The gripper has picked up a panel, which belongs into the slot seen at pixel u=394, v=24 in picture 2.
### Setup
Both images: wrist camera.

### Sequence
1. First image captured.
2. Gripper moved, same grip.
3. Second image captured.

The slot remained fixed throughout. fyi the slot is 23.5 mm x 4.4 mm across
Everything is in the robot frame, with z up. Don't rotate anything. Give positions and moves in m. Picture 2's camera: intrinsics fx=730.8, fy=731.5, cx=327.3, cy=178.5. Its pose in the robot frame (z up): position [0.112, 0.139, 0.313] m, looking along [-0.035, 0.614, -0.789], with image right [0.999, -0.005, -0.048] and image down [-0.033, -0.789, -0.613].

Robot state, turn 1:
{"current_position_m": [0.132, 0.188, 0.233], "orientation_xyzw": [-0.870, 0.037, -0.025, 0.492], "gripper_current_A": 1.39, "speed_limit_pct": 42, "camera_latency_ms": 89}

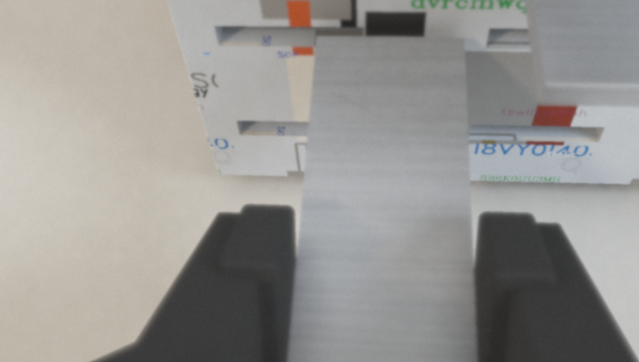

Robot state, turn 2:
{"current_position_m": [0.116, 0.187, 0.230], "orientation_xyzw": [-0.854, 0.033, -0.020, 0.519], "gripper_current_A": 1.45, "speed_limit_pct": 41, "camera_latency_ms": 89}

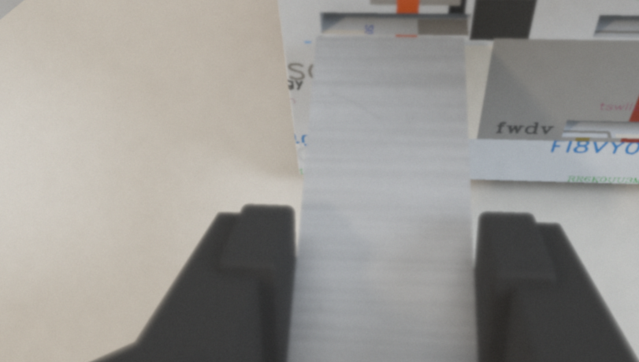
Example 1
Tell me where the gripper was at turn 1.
[0.132, 0.188, 0.233]
